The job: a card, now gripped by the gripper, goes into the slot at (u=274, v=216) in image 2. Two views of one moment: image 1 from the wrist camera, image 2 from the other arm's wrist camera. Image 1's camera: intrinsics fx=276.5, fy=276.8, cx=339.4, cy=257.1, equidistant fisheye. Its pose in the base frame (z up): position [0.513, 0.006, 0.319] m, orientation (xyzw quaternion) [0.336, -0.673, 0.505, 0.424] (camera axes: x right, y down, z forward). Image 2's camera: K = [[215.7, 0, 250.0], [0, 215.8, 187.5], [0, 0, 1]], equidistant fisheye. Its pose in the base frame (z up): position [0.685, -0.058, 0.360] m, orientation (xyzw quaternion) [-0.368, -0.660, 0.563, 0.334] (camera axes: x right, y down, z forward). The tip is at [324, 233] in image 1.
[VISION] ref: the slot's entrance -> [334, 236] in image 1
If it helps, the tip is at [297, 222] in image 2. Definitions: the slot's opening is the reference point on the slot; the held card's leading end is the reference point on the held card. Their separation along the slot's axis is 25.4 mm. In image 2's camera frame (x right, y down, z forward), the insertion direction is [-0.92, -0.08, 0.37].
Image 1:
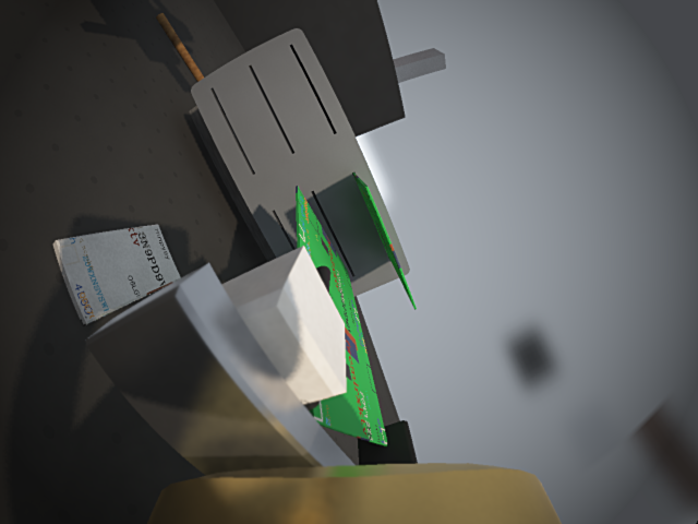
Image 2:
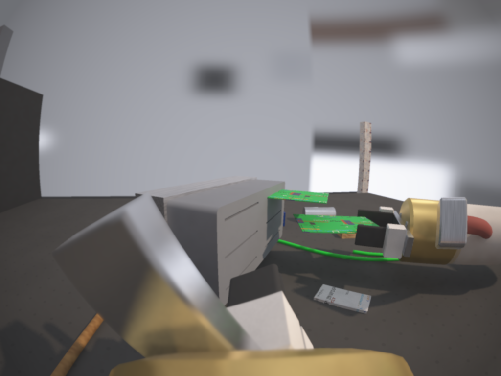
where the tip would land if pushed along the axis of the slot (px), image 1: [325, 219]
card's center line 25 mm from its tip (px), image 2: [322, 223]
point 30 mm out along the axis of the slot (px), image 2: [303, 219]

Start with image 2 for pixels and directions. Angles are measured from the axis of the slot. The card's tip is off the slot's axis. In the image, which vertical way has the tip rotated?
Down
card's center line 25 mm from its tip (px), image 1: [331, 272]
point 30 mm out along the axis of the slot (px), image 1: [335, 257]
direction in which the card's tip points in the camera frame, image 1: [-0.14, -0.66, 0.74]

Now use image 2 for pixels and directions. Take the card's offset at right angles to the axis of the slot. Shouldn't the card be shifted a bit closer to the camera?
No

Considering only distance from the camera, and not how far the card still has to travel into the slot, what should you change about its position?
Move it farther from the camera

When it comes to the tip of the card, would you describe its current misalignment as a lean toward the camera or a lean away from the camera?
Toward

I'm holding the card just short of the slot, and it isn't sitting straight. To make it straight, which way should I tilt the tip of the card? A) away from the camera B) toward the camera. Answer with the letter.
A
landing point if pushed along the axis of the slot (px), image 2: [271, 218]
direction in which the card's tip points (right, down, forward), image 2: [-1.00, -0.07, 0.03]
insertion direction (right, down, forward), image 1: [-0.03, -0.38, 0.92]
